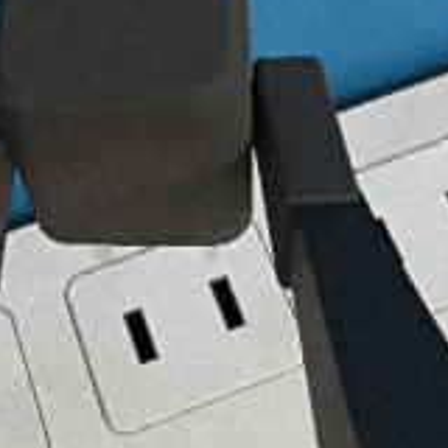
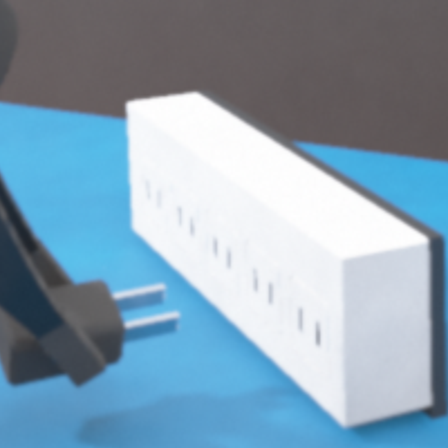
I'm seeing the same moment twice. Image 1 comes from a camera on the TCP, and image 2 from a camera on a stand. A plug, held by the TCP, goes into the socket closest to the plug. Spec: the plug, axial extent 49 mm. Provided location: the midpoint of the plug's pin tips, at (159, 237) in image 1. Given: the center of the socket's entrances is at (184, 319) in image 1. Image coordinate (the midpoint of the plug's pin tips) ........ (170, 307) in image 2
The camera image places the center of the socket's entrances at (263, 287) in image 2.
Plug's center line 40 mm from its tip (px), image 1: (126, 68)
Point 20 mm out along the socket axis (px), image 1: (176, 263)
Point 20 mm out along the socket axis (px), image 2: (200, 299)
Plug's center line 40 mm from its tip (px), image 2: (34, 336)
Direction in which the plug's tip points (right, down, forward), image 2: [0.85, -0.09, 0.52]
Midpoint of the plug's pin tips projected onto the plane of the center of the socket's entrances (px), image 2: (265, 288)
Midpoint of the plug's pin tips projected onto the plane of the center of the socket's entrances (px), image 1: (172, 323)
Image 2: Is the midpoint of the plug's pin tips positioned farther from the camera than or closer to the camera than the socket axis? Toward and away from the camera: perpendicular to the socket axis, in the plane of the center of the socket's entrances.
Closer
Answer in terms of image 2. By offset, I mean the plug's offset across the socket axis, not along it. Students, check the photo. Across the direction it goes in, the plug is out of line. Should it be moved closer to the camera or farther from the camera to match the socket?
Farther
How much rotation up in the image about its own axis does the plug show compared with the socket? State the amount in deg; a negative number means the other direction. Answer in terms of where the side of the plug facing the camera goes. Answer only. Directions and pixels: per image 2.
-22
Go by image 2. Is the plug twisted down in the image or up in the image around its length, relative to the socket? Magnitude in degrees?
Down, 22°
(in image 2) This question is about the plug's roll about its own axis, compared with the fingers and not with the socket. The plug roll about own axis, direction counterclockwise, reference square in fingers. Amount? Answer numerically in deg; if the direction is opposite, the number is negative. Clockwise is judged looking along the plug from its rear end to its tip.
-4
